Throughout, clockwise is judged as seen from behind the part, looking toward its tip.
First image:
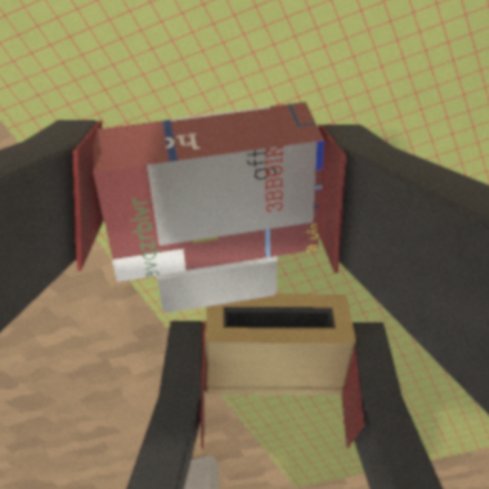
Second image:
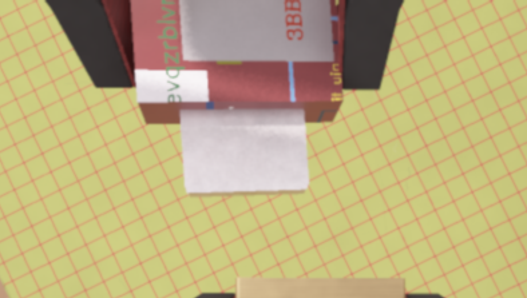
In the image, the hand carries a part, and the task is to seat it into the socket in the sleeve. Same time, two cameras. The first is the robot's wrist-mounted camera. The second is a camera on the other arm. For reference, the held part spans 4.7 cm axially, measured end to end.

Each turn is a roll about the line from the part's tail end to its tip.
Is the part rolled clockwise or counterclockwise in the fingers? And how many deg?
Counterclockwise, 9 degrees

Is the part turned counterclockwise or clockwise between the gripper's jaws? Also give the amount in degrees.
Counterclockwise, 9 degrees
